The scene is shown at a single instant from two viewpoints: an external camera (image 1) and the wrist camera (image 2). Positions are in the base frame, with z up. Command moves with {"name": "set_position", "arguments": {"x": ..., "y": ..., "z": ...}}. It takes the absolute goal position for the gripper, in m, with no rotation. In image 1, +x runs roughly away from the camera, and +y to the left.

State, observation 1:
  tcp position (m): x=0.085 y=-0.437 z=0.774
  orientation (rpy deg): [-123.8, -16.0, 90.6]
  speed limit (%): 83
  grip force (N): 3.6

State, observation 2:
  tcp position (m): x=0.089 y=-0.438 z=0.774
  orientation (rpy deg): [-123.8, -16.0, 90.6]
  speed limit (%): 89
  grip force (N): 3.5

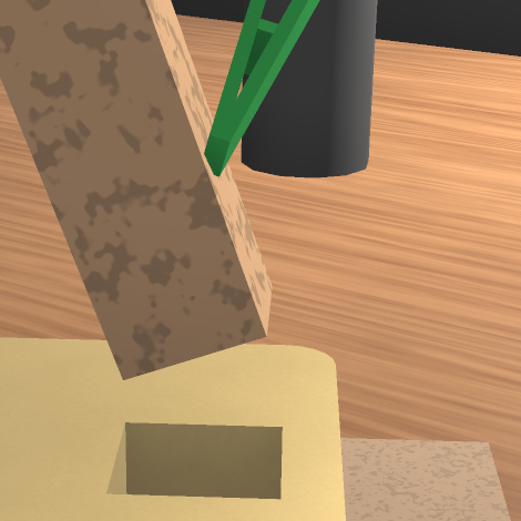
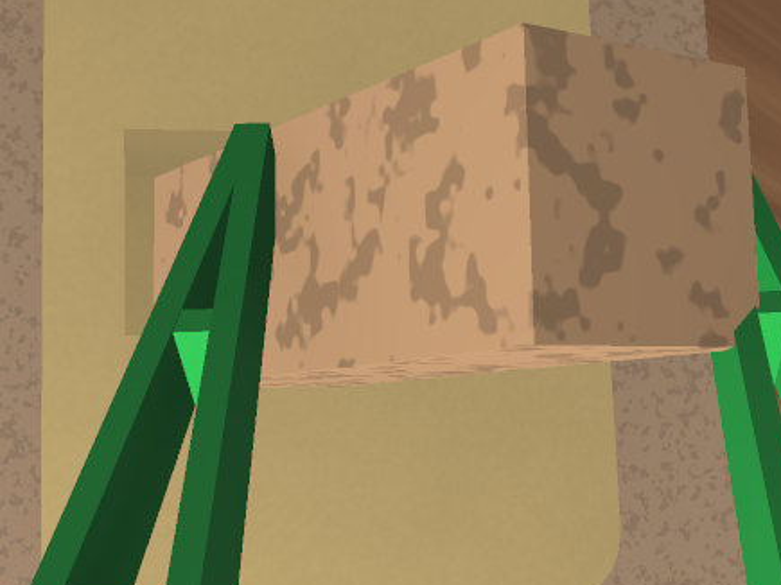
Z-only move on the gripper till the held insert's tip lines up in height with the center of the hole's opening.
{"name": "set_position", "arguments": {"x": 0.089, "y": -0.438, "z": 0.757}}
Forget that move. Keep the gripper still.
{"name": "set_position", "arguments": {"x": 0.089, "y": -0.438, "z": 0.774}}
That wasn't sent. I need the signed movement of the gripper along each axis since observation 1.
x=0.004 y=-0.001 z=0.000
